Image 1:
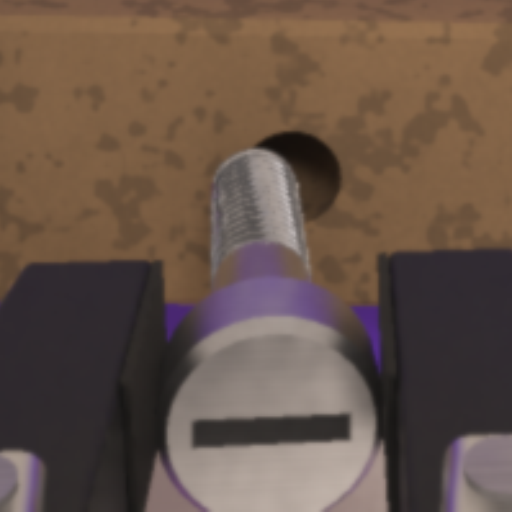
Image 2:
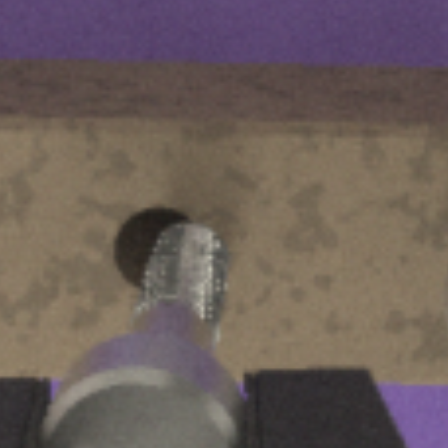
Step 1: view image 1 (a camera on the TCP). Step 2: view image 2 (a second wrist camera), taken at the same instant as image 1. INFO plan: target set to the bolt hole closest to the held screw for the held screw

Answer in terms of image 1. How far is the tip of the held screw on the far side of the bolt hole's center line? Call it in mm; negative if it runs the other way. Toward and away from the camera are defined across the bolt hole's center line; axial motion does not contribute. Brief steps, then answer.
Image 1: tip at [254, 187], bolt hole at [291, 178]
Image 2: tip at [191, 256], bolt hole at [158, 250]
Let g be the gap along the axis, d the offset away from image 1's camera, and s the offset to the right in image 1
s ≈ -3.4 mm
In image 1 it looks 1.1 mm out along the axis: 0.42 g + 0.91 d + 0.03 s = 1.1
In image 2 it looks 0.4 mm out along the axis: 0.38 g - 0.92 d - 0.01 s = 0.4
Solving: g = 2.0 mm, d = 0.4 mm
Final answer: 0.4
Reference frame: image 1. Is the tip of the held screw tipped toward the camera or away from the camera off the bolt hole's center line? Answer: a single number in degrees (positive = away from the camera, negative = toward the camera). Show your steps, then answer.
Tip at [254, 187]
30 mm back along its center line: [267, 369]
If it were straight, that would be at [229, 376]
The difference has a component of 9.4 px toward the camera
At about 13.0 px/mm, that's 9.4 / 13.0 = 0.7 mm
Its back end leans asin(0.7 / 30) = 1° that way, so its tip points away from the camera
Final answer: 1
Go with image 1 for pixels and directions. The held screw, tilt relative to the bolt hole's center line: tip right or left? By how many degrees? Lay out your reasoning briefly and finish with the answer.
Tip at [254, 187]
30 mm back along its center line: [267, 369]
If it were straight, that would be at [229, 376]
The difference has a component of 37.7 px right
At about 14.23 px/mm, that's 37.7 / 14.23 = 2.6 mm
Its back end leans asin(2.6 / 30) = 5° that way, so its tip points left
Final answer: 5° left
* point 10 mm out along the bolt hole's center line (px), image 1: [287, 228]
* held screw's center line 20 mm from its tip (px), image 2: [167, 353]
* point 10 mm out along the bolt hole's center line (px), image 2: [154, 291]
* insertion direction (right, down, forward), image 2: [-0.02, -0.17, 0.98]
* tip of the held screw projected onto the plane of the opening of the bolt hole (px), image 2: [192, 249]
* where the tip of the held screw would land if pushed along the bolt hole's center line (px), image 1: [255, 179]
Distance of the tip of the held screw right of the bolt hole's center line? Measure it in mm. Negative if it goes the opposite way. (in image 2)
3.4
